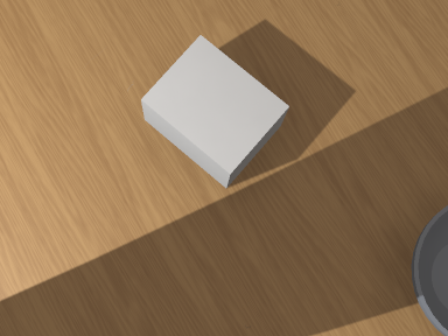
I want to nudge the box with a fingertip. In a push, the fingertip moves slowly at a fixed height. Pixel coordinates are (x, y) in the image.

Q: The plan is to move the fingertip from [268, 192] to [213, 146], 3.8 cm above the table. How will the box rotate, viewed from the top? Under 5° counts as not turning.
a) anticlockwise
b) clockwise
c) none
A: b
